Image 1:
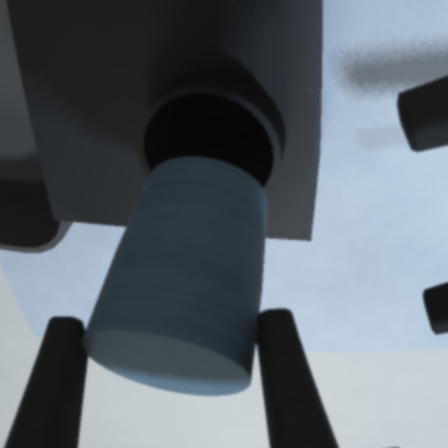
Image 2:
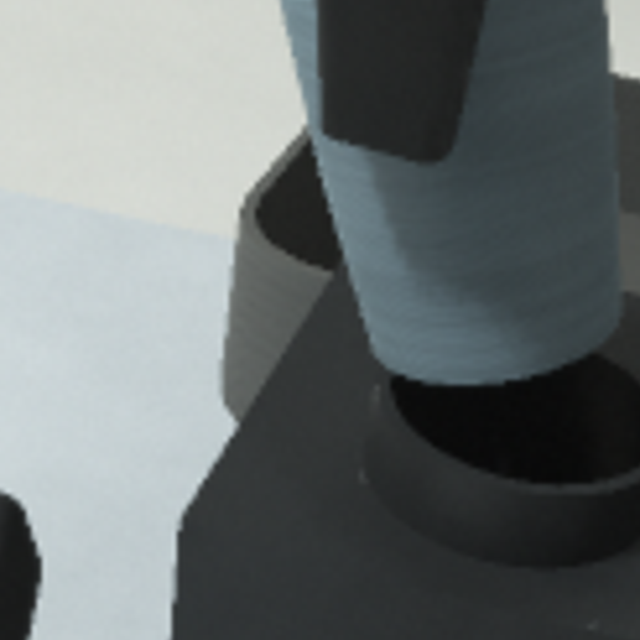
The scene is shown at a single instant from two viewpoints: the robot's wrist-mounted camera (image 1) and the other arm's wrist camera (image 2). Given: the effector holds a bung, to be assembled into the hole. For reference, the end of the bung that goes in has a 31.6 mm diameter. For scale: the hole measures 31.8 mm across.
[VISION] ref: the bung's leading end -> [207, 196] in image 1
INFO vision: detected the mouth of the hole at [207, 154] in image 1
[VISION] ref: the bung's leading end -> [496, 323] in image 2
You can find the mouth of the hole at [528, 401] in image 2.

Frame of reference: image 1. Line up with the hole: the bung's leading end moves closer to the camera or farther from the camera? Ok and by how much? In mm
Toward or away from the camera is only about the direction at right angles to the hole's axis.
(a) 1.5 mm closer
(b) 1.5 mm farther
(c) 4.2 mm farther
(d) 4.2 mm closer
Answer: d
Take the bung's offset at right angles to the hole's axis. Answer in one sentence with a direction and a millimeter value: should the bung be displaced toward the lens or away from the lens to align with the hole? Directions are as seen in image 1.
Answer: It should be displaced 4.2 mm toward the lens.
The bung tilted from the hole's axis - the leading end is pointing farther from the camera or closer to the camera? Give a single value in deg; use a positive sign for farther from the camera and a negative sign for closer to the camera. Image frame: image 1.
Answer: -18
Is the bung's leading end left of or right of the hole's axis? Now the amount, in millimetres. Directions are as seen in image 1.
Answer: Right, 3.6 mm
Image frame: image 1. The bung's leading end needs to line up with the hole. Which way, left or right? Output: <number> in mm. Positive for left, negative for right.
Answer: 3.6
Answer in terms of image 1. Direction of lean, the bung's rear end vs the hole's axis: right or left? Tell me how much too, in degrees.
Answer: Right, 6 degrees
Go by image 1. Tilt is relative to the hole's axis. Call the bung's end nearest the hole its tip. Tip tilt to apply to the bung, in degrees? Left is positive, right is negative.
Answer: -6°
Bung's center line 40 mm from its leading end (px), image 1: [166, 361]
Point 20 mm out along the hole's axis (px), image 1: [186, 202]
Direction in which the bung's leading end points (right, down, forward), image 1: [0.18, -0.75, 0.63]
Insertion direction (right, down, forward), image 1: [0.19, -0.50, 0.85]
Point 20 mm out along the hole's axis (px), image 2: [562, 249]
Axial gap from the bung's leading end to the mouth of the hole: 10.0 mm
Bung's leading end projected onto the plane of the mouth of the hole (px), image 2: [480, 397]
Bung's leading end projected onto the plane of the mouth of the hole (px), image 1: [215, 173]
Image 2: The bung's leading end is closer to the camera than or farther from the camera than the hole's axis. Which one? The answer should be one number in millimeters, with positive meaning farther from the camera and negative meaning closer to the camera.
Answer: -1.4
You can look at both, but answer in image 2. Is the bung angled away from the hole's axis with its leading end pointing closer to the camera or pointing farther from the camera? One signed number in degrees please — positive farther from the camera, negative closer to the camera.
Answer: -2
